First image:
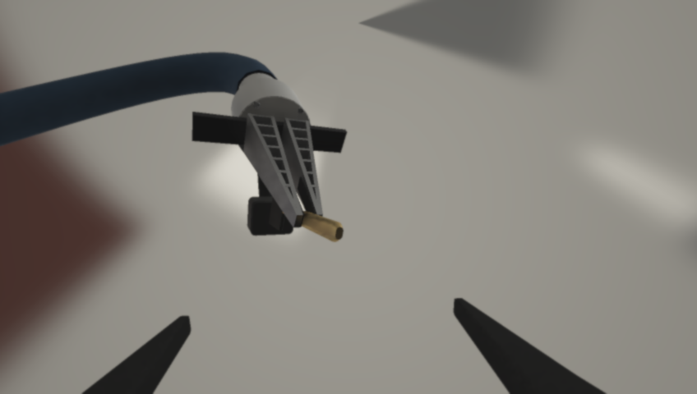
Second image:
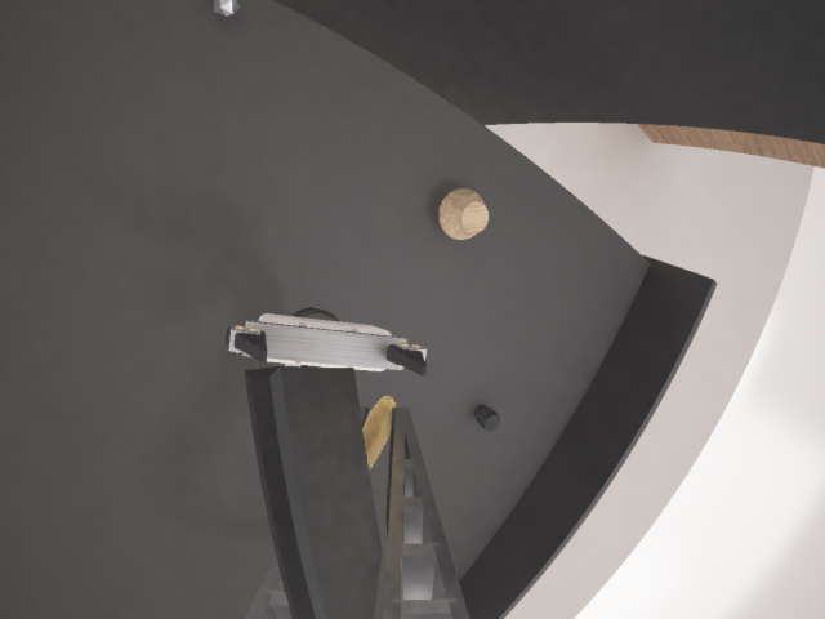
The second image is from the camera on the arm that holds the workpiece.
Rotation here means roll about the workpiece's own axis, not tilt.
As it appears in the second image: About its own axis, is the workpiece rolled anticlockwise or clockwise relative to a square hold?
Anticlockwise
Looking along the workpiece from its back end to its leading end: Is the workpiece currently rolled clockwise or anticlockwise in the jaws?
Anticlockwise
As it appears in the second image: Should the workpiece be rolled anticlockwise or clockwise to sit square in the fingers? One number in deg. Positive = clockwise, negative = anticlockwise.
7.9
